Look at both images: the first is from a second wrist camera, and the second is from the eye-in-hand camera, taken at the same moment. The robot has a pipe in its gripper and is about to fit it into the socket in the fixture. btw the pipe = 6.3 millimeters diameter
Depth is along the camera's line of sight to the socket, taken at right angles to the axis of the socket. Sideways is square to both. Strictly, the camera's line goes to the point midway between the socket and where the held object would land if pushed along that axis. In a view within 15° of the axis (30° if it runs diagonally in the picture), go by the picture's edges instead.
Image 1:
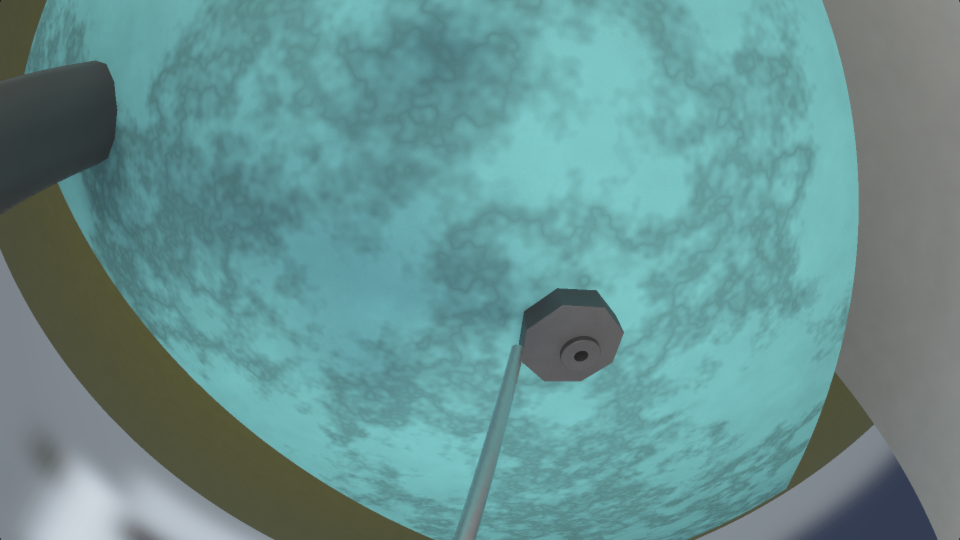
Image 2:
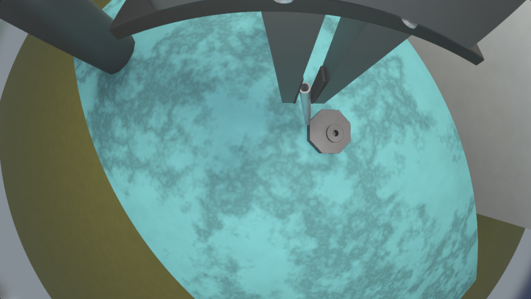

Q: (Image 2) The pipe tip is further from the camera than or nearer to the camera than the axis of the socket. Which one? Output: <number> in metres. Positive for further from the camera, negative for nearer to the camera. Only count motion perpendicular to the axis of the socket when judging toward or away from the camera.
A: -0.0284

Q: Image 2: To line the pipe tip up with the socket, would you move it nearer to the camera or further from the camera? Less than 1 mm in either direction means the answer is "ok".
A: Further

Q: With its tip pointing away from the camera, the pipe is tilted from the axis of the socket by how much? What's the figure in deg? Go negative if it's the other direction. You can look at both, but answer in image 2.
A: 11.7

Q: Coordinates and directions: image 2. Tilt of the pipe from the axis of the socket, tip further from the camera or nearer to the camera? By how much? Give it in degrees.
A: Further, 11.7 deg
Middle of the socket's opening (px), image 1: [581, 356]
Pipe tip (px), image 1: [517, 349]
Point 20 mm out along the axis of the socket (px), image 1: [589, 384]
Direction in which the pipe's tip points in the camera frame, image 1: [0.24, -0.45, 0.86]
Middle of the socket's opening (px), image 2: [335, 133]
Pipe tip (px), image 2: [307, 122]
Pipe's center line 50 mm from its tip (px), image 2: [307, 113]
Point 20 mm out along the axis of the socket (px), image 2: [342, 131]
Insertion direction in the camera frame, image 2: [0.01, 0.01, 1.00]
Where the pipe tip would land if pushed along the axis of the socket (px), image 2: [306, 123]
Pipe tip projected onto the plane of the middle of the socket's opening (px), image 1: [516, 338]
